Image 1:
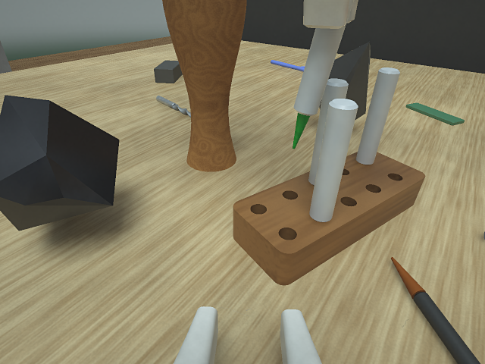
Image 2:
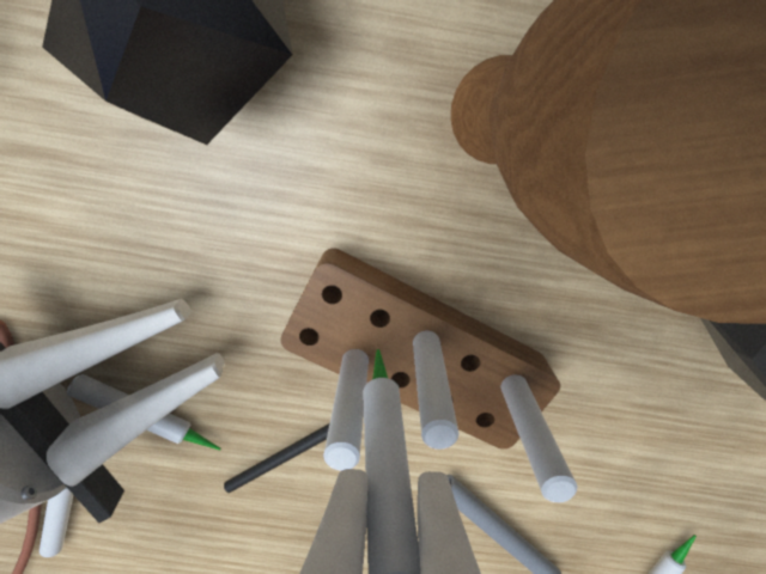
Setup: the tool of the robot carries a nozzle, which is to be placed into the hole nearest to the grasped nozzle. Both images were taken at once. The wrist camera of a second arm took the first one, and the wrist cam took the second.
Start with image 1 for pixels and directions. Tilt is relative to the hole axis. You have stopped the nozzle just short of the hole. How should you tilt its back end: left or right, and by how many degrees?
Left, 8.9°
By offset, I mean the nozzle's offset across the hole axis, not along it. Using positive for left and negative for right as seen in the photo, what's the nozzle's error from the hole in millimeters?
+1.1 mm
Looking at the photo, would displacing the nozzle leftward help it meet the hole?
No
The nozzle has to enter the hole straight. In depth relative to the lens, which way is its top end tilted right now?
Away from the lens
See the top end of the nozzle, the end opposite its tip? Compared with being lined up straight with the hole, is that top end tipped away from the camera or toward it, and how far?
Away from the camera, 2.1 degrees.
